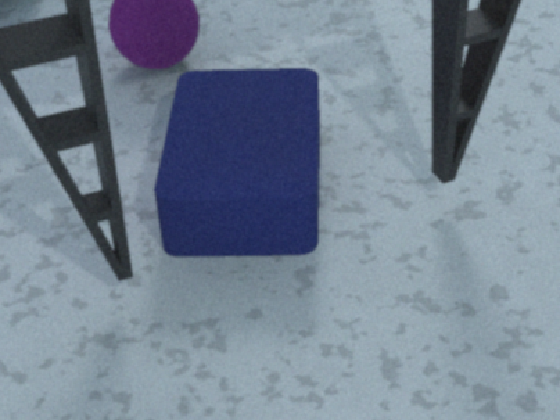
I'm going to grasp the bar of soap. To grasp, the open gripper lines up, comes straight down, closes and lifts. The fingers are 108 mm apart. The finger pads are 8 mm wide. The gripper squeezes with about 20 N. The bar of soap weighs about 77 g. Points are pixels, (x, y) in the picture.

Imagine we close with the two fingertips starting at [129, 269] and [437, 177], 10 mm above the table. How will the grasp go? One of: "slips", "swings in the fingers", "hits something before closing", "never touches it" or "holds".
slips
